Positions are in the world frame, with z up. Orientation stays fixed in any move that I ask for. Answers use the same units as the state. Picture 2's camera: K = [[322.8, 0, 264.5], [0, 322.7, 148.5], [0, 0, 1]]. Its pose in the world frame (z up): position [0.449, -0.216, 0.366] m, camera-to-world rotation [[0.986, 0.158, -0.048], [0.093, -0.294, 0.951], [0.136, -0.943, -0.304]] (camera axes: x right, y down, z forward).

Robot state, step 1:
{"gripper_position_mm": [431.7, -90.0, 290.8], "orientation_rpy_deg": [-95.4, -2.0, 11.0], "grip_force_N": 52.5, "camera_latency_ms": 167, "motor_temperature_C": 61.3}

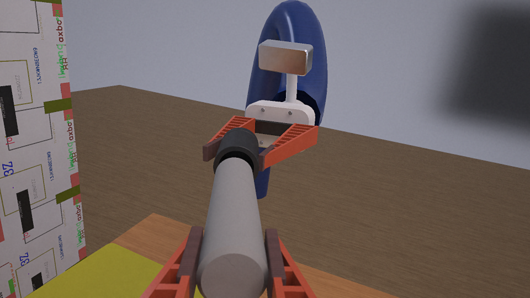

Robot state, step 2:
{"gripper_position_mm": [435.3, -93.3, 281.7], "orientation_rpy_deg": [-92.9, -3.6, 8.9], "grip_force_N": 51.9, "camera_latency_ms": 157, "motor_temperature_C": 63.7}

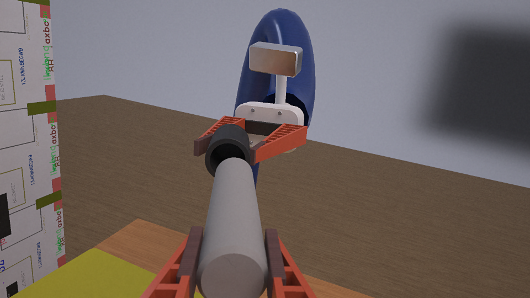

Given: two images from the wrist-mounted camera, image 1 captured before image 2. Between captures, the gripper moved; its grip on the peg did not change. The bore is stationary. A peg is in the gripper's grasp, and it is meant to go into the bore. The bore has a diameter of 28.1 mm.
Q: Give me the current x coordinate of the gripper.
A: 435.3

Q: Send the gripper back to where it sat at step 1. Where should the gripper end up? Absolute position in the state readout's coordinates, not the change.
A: [431.7, -90.0, 290.8]

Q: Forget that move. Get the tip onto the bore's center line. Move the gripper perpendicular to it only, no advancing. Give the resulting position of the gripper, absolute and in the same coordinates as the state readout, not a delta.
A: [429.4, -94.1, 284.5]

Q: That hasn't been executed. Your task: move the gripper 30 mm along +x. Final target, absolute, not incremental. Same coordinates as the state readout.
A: [465.3, -93.3, 281.7]

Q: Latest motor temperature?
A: 63.7 C
